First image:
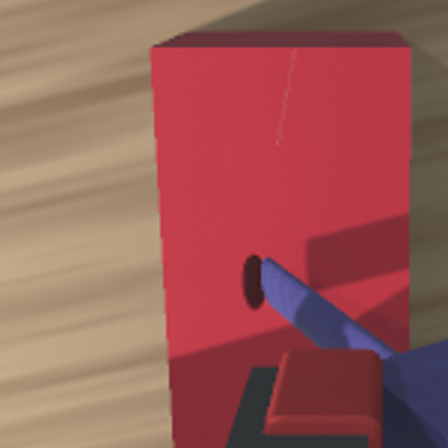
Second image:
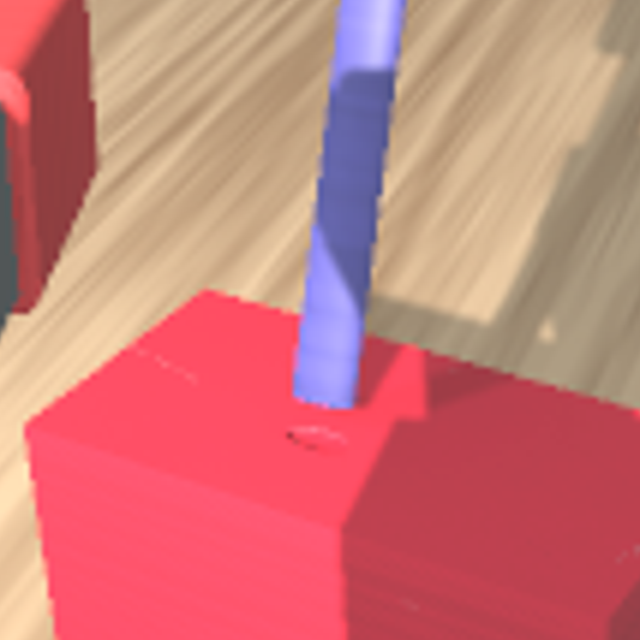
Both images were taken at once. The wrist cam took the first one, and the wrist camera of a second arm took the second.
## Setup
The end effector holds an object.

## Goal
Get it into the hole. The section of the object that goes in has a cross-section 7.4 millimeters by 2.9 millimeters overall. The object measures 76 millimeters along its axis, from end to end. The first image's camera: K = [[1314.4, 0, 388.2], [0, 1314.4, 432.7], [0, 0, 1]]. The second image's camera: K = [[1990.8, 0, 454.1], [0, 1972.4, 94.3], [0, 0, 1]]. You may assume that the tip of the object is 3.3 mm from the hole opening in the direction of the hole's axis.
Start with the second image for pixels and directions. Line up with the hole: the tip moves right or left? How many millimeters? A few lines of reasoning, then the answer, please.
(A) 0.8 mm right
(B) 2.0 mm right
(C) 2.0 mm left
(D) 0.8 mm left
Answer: Tip at (322, 402), hole at (317, 439)
Gap along the axis ≈ 3.3 mm
Pushed straight in, it lands at (324, 427)
Its miss has a component of 7.5 px right
Scale that way ≈ 9.1 px/mm
Offset = 7.5 / 9.1 = 0.8 mm
Final answer: D
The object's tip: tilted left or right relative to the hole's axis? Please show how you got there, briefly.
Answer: Tip at (322, 402)
30 mm back along its center line: (355, 139)
If it were straight, that would be at (304, 161)
The difference has a component of 54.3 px right
At about 9.46 px/mm, that's 54.3 / 9.46 = 5.7 mm
Its back end leans asin(5.7 / 30) = 11° that way, so its tip points left
Final answer: Left
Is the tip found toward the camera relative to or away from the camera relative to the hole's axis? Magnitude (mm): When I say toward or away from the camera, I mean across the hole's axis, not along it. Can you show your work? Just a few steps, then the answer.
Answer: The second image: tip at (322, 402), hole at (317, 439)
The first image: tip at (271, 282), hole at (255, 282)
Let g be the gap along the axis, d the offset away from the second image's camera, and s the offset to the right in the second image
s ≈ 0.8 mm
In the second image it looks 4.0 mm out along the axis: 0.83 g + 0.56 d = 4.0
In the first image it looks -0.5 mm out along the axis: 0.23 g - 0.77 d + 0.6 s = -0.5
Solving: g = 3.3 mm, d = 2.3 mm
Final answer: 2.3 mm away
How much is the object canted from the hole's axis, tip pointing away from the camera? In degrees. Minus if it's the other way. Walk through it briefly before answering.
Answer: If it were straight, the object would be seen about 57° from end-on
It's seen about 72° from end-on
Its back end leans 72 - 57 = 15° away from the camera, so its tip points toward the camera
Final answer: -15
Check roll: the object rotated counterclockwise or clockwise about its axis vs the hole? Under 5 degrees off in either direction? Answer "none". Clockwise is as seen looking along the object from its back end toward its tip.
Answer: Counterclockwise
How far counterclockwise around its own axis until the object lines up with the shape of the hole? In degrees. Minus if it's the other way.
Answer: -11
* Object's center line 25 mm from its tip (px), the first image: (328, 328)
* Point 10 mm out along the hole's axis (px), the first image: (251, 299)
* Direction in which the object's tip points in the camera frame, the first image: [-0.35, -0.32, 0.88]
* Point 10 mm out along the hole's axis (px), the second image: (311, 362)
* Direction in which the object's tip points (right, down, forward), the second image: [-0.13, 0.98, 0.15]
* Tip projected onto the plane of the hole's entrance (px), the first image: (272, 277)
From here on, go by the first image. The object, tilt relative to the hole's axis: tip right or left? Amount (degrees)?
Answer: 18 degrees left
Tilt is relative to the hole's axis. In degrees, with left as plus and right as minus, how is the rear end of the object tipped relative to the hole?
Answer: -18°
